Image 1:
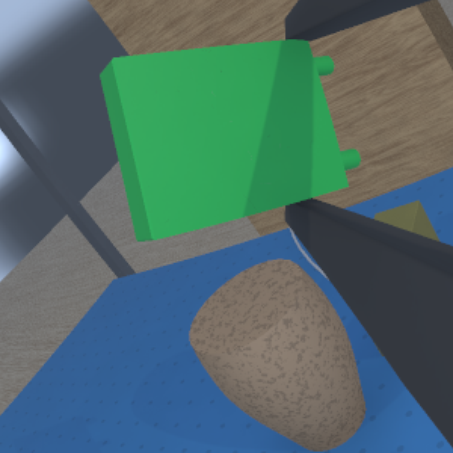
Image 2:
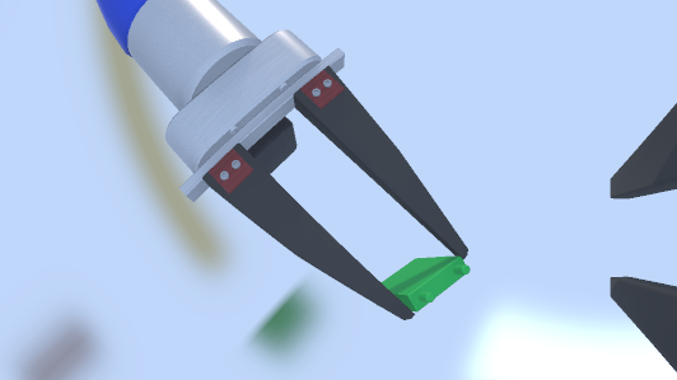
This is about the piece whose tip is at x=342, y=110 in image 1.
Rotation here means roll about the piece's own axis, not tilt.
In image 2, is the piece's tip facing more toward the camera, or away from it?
Toward

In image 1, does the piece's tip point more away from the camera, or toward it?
Away

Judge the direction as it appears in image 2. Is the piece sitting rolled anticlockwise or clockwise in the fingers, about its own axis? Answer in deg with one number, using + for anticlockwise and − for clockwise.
-14
